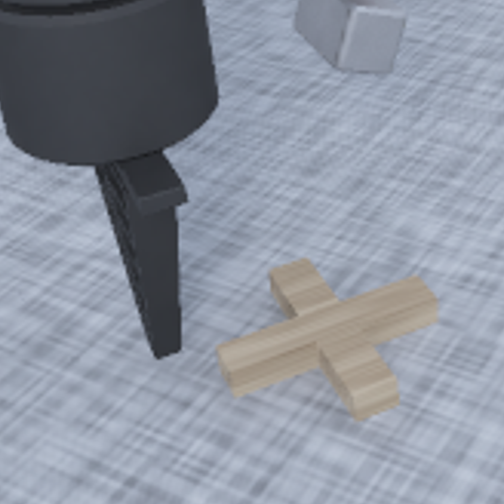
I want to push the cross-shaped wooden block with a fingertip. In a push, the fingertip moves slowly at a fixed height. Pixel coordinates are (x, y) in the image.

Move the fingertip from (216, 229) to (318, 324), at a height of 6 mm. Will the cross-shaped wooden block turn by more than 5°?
No.
